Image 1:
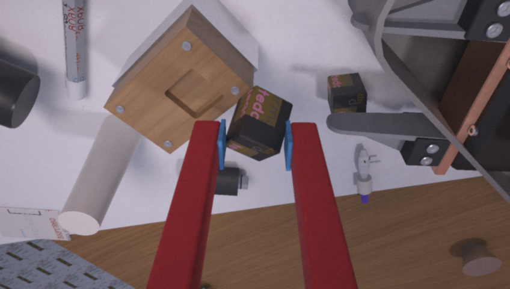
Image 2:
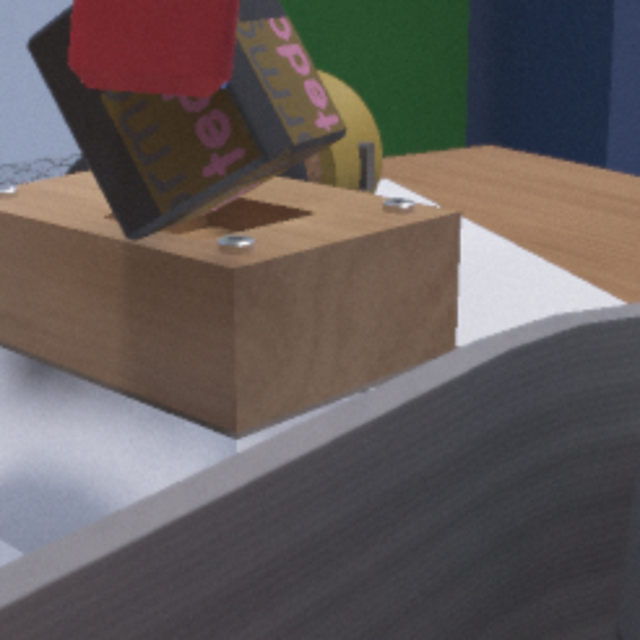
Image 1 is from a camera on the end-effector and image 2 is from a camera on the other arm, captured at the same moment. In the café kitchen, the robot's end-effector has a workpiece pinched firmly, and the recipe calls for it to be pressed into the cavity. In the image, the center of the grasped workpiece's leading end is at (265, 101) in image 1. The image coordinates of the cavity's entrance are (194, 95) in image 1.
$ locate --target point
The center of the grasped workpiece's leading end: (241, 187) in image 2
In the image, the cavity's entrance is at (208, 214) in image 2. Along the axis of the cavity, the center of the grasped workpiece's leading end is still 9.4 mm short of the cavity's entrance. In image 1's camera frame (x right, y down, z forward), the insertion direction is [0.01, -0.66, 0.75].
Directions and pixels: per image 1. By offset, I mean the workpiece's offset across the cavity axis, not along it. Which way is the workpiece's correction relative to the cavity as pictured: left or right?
Left
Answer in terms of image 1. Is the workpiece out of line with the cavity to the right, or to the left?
right
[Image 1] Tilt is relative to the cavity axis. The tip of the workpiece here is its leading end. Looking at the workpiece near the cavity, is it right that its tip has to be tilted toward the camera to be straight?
No
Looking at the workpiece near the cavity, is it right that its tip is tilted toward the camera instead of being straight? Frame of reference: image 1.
Yes
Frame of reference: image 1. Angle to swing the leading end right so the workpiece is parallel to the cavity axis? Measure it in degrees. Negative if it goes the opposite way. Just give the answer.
-11.1
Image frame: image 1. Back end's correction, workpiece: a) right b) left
a
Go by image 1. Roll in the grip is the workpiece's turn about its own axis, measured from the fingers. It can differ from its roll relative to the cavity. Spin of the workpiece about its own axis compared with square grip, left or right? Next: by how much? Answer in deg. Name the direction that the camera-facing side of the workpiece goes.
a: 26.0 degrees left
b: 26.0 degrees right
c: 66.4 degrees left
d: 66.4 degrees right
b
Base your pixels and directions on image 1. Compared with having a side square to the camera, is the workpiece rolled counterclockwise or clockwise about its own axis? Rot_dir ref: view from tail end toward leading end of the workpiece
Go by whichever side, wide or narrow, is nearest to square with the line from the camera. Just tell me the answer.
clockwise
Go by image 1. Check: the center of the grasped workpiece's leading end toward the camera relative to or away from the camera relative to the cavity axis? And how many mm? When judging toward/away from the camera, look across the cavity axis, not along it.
8.0 mm toward
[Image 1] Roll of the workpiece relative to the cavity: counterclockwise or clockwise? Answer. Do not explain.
counterclockwise
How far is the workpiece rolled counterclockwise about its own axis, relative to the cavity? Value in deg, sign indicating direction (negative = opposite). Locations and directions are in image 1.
+17.6
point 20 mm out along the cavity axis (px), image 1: (187, 123)
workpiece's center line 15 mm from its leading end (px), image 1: (255, 133)
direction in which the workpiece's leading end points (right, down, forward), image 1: [0.27, -0.89, 0.36]
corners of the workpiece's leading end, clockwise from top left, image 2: (133, 241), (267, 162), (346, 136), (221, 207)
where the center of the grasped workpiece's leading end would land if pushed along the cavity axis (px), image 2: (243, 281)
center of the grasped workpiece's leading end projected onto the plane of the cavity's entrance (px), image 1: (264, 89)
